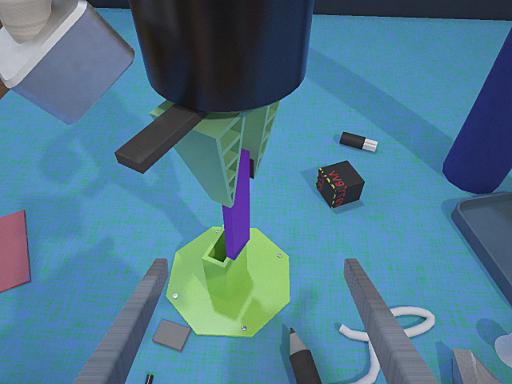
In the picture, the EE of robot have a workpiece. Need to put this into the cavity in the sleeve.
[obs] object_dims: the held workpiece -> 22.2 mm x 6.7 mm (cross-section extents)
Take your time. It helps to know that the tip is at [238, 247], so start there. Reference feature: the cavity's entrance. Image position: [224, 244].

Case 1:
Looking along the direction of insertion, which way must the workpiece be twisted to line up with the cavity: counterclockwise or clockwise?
counterclockwise
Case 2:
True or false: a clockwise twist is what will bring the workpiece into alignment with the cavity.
False
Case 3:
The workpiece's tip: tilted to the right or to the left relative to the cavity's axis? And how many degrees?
0.4 degrees left
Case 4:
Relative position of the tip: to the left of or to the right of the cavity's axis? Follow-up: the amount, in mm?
10.6 mm right
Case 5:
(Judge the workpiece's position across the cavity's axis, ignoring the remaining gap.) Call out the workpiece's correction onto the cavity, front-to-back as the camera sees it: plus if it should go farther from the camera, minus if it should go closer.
+9.4 mm
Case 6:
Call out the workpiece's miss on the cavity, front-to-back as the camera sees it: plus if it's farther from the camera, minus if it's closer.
-9.4 mm
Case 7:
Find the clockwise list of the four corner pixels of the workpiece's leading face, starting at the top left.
[242, 235], [250, 238], [234, 260], [226, 256]
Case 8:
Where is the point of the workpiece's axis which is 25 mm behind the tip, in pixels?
[237, 227]
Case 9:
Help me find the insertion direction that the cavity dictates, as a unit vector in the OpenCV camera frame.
[0.00, 0.67, 0.74]
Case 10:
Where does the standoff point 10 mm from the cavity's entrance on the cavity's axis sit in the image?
[223, 237]
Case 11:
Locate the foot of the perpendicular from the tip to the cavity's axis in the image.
[223, 238]
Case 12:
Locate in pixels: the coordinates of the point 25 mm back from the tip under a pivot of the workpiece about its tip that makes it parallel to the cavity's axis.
[237, 227]
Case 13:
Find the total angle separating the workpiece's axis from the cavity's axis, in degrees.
0.6
